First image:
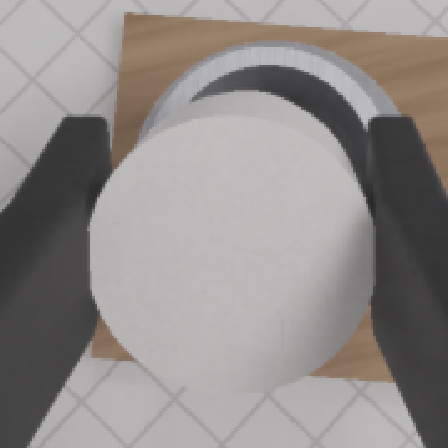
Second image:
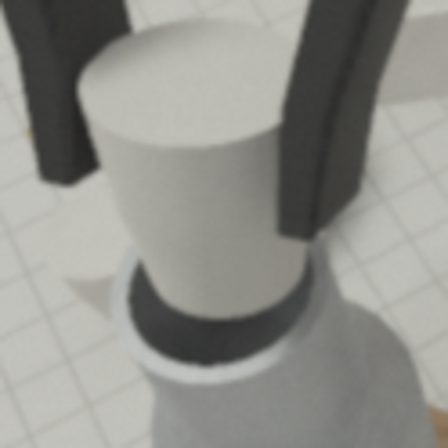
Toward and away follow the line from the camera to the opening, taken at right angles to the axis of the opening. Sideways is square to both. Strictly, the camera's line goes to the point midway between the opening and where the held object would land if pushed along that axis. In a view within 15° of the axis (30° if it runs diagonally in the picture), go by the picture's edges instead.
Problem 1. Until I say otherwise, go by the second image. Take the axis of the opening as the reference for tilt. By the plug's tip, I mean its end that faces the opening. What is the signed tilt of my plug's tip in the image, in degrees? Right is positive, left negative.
-12°
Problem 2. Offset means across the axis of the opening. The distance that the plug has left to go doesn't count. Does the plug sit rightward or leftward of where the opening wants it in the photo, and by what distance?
Rightward, 2.2 mm
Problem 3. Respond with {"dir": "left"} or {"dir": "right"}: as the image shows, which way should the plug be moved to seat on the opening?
{"dir": "left"}
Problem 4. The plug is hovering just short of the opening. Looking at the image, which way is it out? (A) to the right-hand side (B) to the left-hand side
A
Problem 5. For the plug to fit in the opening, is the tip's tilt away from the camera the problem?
No
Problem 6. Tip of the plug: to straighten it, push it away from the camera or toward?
Away
